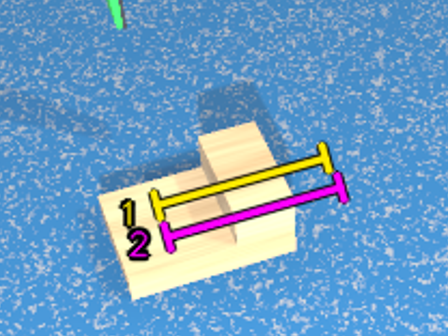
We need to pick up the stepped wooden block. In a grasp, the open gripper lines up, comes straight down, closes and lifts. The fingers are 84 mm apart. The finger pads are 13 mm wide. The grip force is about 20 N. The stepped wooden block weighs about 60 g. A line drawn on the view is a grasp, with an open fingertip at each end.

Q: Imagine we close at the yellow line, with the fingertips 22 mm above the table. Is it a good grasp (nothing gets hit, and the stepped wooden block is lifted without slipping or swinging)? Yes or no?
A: Yes
